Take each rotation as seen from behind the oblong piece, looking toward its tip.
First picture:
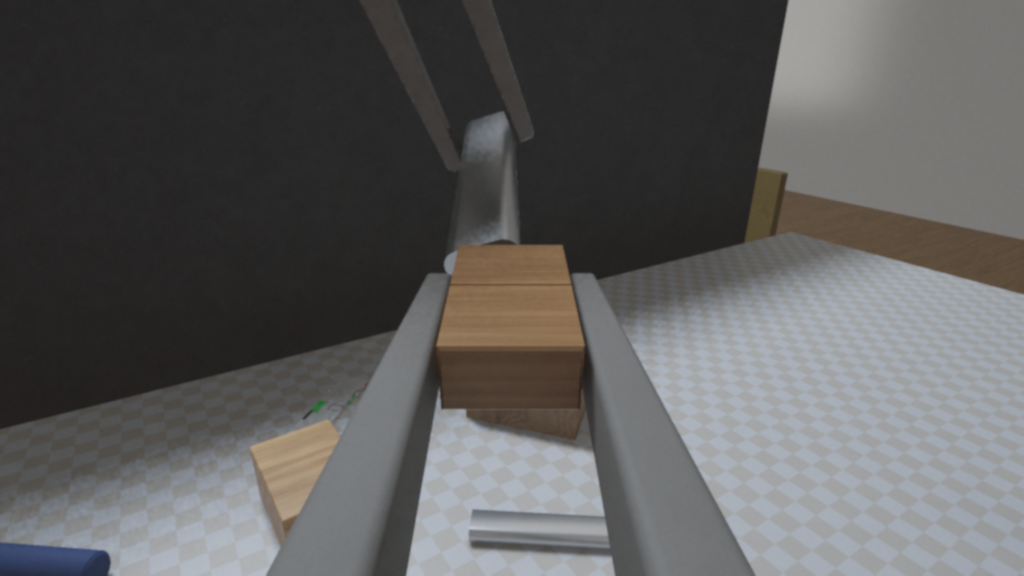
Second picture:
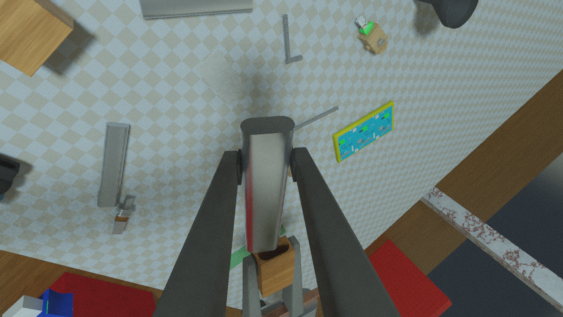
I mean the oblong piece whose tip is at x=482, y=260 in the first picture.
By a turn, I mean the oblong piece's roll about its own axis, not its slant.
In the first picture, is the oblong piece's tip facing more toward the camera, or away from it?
toward

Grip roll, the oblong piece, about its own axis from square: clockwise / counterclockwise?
counterclockwise

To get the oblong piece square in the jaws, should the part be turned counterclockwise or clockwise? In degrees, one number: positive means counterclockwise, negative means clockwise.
-6
